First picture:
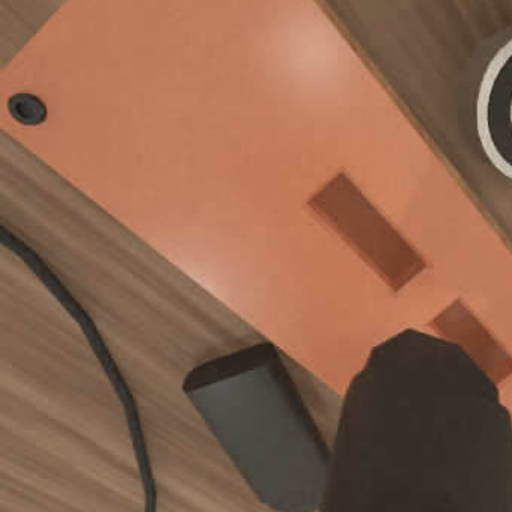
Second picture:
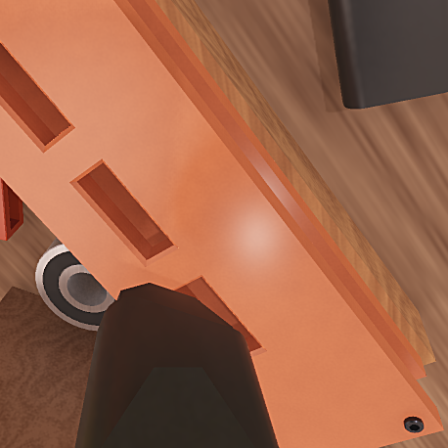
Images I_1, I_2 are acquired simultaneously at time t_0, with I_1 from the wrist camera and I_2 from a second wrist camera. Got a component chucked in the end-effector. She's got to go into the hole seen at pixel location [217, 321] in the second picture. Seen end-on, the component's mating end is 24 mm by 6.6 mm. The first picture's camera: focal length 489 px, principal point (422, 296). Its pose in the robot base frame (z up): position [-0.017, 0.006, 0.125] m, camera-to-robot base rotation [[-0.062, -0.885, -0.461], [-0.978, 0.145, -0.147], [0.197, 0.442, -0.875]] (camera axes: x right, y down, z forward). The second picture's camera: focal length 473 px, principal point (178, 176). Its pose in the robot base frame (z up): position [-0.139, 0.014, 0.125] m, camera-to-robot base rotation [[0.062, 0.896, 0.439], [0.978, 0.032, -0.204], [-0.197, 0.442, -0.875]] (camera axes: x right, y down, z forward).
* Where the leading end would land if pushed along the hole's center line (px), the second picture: (180, 261)
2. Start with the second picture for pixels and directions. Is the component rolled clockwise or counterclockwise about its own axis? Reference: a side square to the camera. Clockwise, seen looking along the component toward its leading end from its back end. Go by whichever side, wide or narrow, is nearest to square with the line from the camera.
Clockwise
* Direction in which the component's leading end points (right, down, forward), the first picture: [0.05, -0.61, 0.79]
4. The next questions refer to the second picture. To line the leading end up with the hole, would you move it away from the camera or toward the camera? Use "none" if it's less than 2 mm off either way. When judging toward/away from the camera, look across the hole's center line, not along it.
Away
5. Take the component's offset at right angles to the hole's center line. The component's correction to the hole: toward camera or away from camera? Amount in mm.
Away from camera, 15.9 mm.
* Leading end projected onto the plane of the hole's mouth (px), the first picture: (419, 311)
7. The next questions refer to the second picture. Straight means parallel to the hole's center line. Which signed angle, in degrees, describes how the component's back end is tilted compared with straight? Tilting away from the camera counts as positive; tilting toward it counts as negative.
-13°
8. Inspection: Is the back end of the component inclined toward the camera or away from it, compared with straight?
The back end is inclined 13° toward the camera.
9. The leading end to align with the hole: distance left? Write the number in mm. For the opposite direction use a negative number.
-12.5
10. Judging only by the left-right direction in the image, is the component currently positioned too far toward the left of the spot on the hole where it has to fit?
Yes
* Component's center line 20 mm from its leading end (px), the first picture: (427, 424)
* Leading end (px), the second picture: (169, 295)
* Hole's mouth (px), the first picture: (370, 237)
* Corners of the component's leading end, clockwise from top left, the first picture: (408, 327), (459, 344), (453, 354), (403, 338)
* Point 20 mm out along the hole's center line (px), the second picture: (206, 386)
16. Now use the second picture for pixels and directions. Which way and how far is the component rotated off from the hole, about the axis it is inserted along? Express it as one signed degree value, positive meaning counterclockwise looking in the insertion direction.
+30°
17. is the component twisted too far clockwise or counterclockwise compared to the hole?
counterclockwise
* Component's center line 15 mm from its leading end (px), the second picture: (172, 336)
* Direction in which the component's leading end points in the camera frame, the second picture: [-0.05, -0.28, 0.96]
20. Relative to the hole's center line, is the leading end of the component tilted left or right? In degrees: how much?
12° left
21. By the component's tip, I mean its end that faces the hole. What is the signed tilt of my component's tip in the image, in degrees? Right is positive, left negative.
-12°
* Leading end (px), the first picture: (431, 341)
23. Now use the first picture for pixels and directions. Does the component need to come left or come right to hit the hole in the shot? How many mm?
Left, 4.2 mm
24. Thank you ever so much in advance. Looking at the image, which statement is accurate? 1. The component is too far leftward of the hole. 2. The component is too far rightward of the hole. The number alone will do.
2
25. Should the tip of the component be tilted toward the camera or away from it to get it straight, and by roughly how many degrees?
Away from the camera, 6°
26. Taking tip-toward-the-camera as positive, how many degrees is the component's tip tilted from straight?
6 degrees
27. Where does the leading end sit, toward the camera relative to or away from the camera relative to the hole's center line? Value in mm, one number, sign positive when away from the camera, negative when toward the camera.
19.8
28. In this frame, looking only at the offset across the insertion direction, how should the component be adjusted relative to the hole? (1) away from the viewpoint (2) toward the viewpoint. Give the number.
2
